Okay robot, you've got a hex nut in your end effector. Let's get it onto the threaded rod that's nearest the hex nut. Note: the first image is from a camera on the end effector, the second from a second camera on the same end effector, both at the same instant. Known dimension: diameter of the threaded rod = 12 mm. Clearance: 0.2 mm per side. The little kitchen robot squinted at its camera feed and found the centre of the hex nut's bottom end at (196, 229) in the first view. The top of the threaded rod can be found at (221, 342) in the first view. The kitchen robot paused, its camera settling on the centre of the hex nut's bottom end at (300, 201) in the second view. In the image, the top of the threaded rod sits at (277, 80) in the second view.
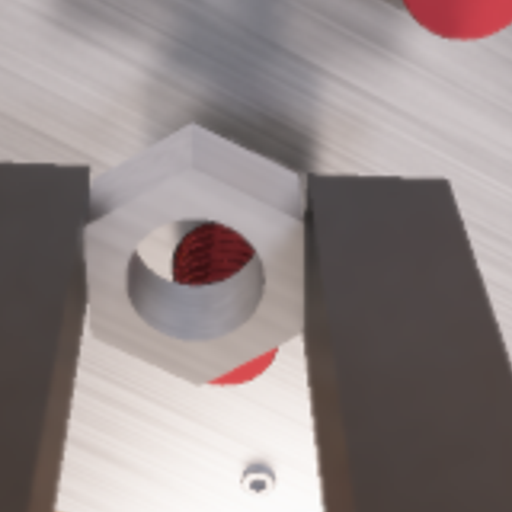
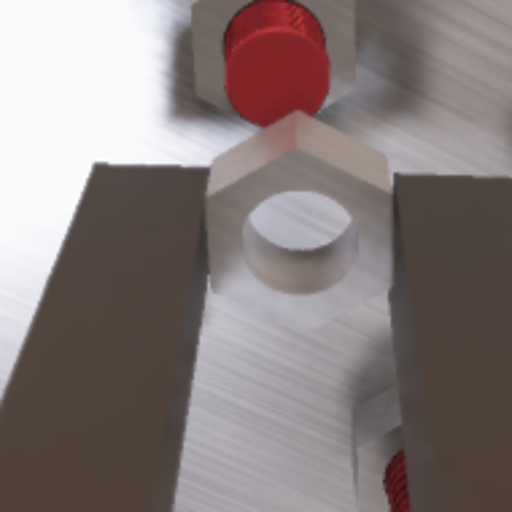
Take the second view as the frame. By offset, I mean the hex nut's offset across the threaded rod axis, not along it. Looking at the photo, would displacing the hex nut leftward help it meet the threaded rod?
Yes

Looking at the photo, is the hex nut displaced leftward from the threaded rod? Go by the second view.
No

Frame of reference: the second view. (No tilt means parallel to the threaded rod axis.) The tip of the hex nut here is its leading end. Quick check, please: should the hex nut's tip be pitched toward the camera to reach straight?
No

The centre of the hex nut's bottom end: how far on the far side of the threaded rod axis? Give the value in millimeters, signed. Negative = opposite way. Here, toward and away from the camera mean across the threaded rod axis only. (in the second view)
14.0

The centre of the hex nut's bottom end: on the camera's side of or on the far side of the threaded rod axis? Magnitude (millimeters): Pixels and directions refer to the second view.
Far side, 14.0 mm
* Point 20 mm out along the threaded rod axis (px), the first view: (209, 473)
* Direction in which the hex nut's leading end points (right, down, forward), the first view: [0.03, -0.43, 0.90]
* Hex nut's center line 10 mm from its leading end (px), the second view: (299, 243)
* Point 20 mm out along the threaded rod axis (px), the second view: (284, 140)
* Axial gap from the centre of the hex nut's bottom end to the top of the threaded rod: 1.1 mm
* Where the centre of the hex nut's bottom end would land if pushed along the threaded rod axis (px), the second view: (300, 197)
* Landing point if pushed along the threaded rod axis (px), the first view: (197, 223)

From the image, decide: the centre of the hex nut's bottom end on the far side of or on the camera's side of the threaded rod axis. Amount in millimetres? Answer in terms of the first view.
Camera's side, 13.5 mm

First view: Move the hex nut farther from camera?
Yes
